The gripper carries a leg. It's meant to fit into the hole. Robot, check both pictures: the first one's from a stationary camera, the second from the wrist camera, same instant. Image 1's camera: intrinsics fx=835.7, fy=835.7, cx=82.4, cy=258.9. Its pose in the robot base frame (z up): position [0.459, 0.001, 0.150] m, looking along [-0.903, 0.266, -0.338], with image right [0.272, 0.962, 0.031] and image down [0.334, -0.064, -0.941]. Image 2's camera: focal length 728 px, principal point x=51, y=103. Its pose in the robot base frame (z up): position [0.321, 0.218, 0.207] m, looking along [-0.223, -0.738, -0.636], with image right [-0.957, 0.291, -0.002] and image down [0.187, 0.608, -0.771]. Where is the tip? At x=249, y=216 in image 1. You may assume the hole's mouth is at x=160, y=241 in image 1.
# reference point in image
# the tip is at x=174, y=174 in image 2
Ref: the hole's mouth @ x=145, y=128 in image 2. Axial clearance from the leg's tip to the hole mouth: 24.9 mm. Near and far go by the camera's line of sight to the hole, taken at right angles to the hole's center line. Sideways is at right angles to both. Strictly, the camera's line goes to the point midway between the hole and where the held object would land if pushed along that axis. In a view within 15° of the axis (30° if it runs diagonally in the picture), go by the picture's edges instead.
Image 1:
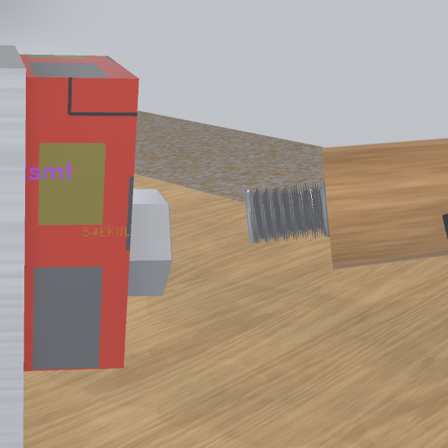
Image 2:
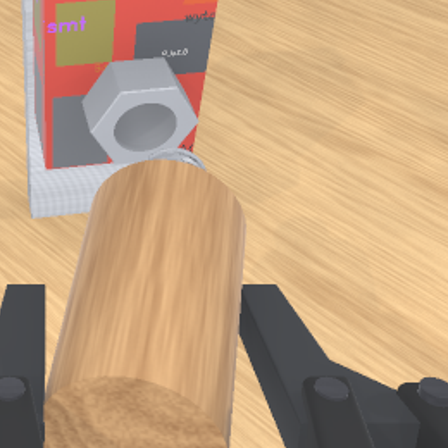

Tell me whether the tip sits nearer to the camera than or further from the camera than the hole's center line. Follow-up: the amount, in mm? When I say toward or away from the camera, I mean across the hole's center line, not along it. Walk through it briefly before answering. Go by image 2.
Image 2: tip at x=174, y=174, hole at x=145, y=128
Image 1: tip at x=249, y=216, hole at x=160, y=241
Let g be the gap along the axis, d the offset away from image 2's camera, and s the offset to the right in image 2
s ≈ 2.7 mm
In image 2 it looks 12.8 mm out along the axis: 0.7 g + 0.72 d - 0.01 s = 12.8
In image 1 it looks 24.7 mm out along the axis: 0.98 g - 0.14 d - 0.17 s = 24.7
Solving: g = 24.8 mm, d = -6.3 mm
Final answer: 6.3 mm nearer
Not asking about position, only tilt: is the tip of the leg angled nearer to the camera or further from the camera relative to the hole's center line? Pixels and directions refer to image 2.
further
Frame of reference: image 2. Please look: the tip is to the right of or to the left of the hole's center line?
right
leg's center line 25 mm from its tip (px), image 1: x=342, y=207
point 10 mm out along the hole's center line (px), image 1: x=195, y=241
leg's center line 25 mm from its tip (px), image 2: x=164, y=237
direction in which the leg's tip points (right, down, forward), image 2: [0.23, -0.44, 0.87]
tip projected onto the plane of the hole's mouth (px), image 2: x=148, y=108
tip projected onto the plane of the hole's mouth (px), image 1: x=161, y=217
